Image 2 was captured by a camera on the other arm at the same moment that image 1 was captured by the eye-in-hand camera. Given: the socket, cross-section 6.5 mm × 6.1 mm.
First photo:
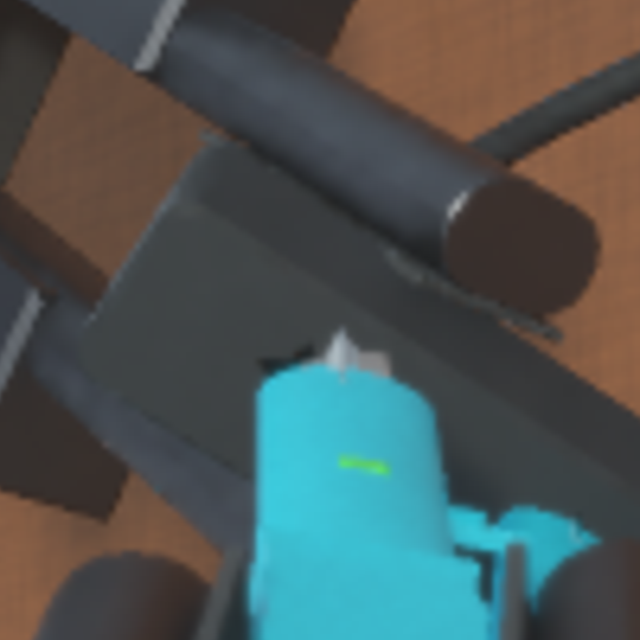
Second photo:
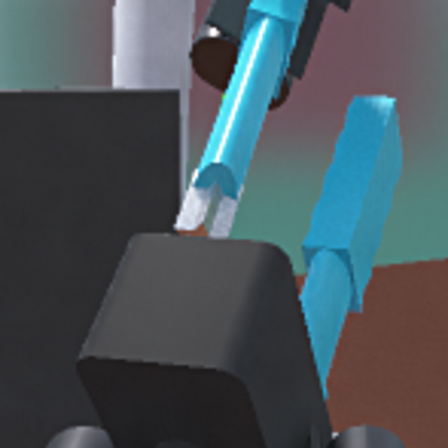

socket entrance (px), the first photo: (298, 385)
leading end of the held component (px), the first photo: (345, 370)
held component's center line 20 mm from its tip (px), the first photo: (352, 481)
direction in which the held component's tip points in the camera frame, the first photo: [-0.10, -0.38, 0.92]
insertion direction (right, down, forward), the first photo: [0.02, -0.40, 0.91]
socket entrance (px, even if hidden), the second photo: (231, 334)
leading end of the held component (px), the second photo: (198, 241)
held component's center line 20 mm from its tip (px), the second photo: (236, 133)
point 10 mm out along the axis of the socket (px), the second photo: (256, 263)
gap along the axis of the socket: 13.1 mm
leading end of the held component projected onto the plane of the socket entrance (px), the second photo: (162, 331)
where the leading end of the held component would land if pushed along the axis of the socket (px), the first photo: (363, 306)
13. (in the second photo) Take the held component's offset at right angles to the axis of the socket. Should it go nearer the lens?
Yes
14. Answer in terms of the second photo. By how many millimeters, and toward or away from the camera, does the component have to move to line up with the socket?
4.0 mm toward the camera.
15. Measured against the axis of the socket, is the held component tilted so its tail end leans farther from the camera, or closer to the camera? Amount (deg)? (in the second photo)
7 degrees farther
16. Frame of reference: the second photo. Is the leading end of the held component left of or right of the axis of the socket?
left
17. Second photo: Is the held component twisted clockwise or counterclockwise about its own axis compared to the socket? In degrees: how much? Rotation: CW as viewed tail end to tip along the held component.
22 degrees counterclockwise
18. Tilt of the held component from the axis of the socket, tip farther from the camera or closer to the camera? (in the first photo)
farther
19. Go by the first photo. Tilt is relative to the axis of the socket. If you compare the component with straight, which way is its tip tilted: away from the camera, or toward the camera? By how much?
Away from the camera, 3 degrees
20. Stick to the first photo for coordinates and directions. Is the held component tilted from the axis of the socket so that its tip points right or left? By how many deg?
6 degrees left
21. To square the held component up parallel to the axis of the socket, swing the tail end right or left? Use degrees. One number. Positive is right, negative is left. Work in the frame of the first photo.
-6
